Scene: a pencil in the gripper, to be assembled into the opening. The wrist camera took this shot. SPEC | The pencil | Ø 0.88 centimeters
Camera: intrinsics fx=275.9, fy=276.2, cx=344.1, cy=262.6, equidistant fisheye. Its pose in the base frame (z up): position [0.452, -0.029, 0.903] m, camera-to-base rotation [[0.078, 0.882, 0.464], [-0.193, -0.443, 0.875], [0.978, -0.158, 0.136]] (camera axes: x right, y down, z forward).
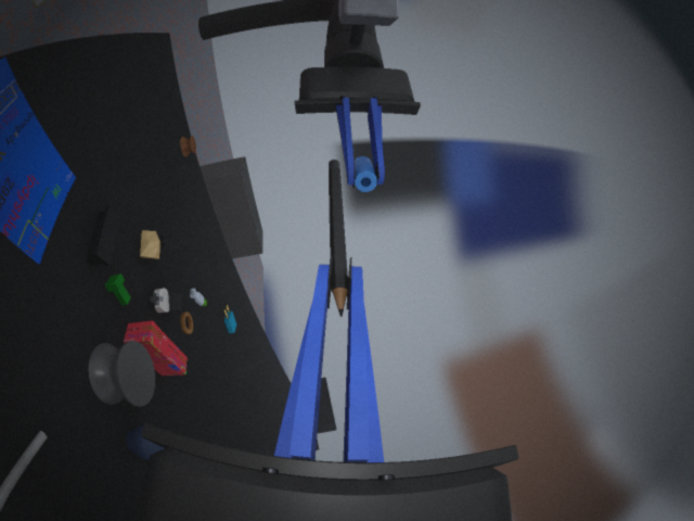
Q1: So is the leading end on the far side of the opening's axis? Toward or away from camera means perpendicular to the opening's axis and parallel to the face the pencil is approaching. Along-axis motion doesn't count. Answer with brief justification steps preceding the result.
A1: Leading end at [334, 163], opening at [366, 182]
Gap along the axis ≈ 20.4 mm
Pushed straight in, it lands at [334, 156]
Its miss has a component of 28.5 px to the near side
Scale that way ≈ 1.1 px/mm
Offset = 28.5 / 1.1 = 25.9 mm
=> no
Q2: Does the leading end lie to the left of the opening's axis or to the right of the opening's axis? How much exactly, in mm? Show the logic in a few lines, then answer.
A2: Leading end at [334, 163], opening at [366, 182]
Gap along the axis ≈ 20.4 mm
Pushed straight in, it lands at [334, 156]
Its miss has a component of 28.9 px left
Scale that way ≈ 1.18 px/mm
Offset = 28.9 / 1.18 = 24.5 mm
=> left, 24.5 mm
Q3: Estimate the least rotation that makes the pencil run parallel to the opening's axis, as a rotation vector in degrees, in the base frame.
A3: [1, 3, -15]
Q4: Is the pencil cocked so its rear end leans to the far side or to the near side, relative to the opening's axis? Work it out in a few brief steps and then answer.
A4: If it were straight, the pencil would be seen about 18° from end-on
It's seen about 33° from end-on
Its rear end leans 33 - 18 = 15° to the far side, so its leading end points to the near side
=> far side
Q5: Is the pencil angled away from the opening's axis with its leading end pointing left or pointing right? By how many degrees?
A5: left, 1°
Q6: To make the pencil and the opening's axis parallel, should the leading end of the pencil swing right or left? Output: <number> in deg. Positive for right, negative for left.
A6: 1
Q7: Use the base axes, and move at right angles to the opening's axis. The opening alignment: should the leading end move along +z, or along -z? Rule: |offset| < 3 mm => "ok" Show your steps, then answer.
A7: Move right ≈ 24.4 mm, along [-0.01, -0.20, 0.98]
Move to the far side ≈ 25.9 mm, along [0.98, 0.18, 0.05]
z: 24.4 × 0.98 + 25.9 × 0.05 = 25.2 mm
=> +z
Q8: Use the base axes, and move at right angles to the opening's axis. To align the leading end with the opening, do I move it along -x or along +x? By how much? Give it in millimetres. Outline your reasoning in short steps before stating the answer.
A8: Move right ≈ 24.4 mm, along [-0.01, -0.20, 0.98]
Move to the far side ≈ 25.9 mm, along [0.98, 0.18, 0.05]
x: 24.4 × -0.01 + 25.9 × 0.98 = 25.1 mm
=> +x, 25.1 mm
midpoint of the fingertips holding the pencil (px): [340, 273]
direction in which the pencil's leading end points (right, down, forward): [-0.05, -0.81, 0.59]
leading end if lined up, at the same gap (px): [367, 191]
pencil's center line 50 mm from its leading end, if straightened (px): [331, 188]
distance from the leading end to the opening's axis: 35.6 mm
